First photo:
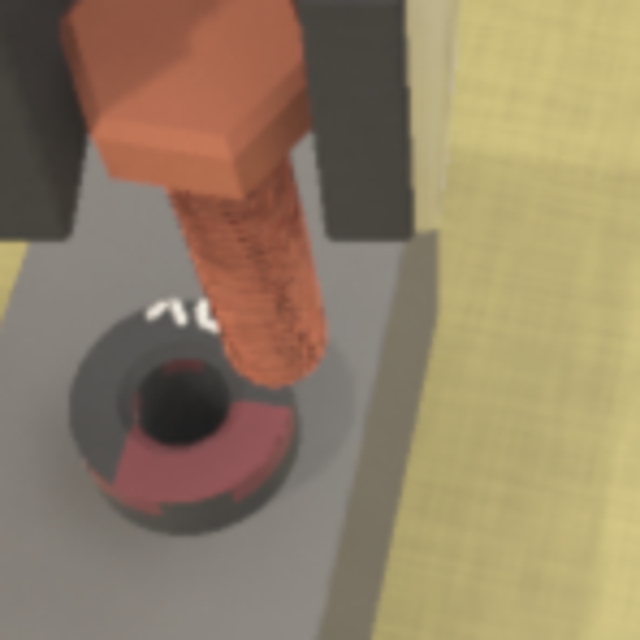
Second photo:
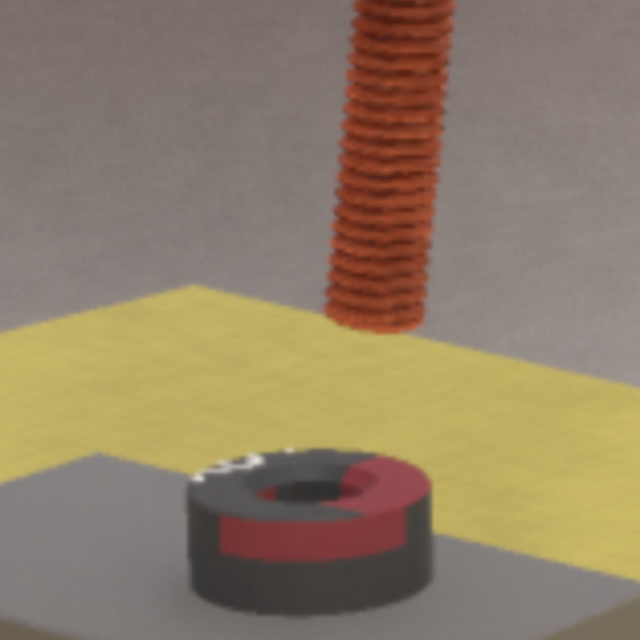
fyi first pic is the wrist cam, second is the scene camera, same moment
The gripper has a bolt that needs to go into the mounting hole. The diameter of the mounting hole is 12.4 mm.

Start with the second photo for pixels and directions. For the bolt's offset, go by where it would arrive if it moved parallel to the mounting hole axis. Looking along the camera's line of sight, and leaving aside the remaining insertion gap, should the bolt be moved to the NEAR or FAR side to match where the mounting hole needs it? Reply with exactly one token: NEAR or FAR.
NEAR
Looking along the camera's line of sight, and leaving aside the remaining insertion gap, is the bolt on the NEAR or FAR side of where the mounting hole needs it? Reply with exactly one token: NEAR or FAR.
FAR
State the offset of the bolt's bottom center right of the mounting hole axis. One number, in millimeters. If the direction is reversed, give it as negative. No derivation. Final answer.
+7.9
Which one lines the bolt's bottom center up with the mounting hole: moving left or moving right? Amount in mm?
Left, 7.9 mm
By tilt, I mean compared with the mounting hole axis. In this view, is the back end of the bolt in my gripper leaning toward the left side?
No
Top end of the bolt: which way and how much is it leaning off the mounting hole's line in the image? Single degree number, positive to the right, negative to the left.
6.6°
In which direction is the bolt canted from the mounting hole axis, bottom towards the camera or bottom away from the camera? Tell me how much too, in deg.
Away, 3.9°
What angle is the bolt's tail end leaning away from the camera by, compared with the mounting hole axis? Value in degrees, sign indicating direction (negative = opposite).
-3.9
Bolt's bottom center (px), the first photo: (277, 339)
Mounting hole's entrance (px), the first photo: (180, 396)
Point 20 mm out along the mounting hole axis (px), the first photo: (154, 320)
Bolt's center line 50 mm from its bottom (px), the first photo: (220, 145)
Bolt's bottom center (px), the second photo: (373, 318)
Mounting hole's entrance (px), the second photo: (309, 482)
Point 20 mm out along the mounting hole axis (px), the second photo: (303, 315)
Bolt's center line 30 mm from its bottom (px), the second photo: (397, 72)
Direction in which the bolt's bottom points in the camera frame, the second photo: [-0.16, 0.93, 0.33]
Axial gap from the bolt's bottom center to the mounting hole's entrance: 16.6 mm
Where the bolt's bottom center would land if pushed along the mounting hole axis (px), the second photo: (377, 453)
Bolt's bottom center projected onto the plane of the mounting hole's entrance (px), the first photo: (289, 401)
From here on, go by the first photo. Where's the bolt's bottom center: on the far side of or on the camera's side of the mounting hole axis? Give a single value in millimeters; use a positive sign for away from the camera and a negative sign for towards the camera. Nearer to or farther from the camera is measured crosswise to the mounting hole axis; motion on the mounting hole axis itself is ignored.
-4.8
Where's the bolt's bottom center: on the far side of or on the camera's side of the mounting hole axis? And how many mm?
Camera's side, 4.8 mm
